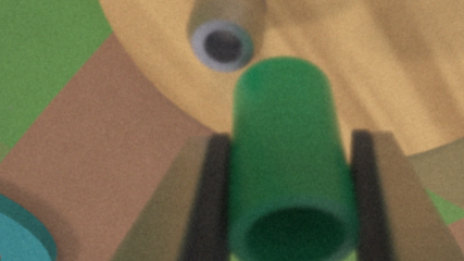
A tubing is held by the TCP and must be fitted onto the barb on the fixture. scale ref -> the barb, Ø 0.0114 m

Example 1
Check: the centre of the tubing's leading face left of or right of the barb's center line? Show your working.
Leading end at [283, 97], barb at [223, 47]
Gap along the axis ≈ 1.7 mm
Pushed straight on, it lands at [283, 90]
Its miss has a component of 64.2 px right
Scale that way ≈ 6.74 px/mm
Offset = 64.2 / 6.74 = 9.5 mm
Answer: Right
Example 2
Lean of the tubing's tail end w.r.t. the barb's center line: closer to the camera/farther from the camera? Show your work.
Leading end at [283, 97]
20 mm back along its center line: [291, 195]
If it were straight, that would be at [279, 199]
The difference has a component of 4.5 px closer to the camera
At about 5.15 px/mm, that's 4.5 / 5.15 = 0.9 mm
Its tail end leans asin(0.9 / 20) = 3° that way, so its leading end points farther from the camera
Answer: Closer
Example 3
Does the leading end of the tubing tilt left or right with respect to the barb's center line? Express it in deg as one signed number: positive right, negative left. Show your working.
Leading end at [283, 97]
20 mm back along its center line: [291, 195]
If it were straight, that would be at [279, 199]
The difference has a component of 11.5 px right
At about 7.97 px/mm, that's 11.5 / 7.97 = 1.4 mm
Its tail end leans asin(1.4 / 20) = 4° that way, so its leading end points left
Answer: -4
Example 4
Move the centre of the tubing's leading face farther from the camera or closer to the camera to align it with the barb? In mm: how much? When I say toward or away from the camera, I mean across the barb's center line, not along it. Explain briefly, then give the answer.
Leading end at [283, 97], barb at [223, 47]
Gap along the axis ≈ 1.7 mm
Pushed straight on, it lands at [283, 90]
Its miss has a component of 35.4 px farther from the camera
Scale that way ≈ 5.43 px/mm
Offset = 35.4 / 5.43 = 6.5 mm
Answer: 6.5 mm closer
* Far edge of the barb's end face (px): [222, 72]
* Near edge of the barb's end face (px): [224, 20]
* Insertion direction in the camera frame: [-0.03, -0.71, 0.70]
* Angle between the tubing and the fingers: 5°
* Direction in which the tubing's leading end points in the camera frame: [-0.10, -0.69, 0.72]
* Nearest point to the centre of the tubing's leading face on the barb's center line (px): [221, 54]
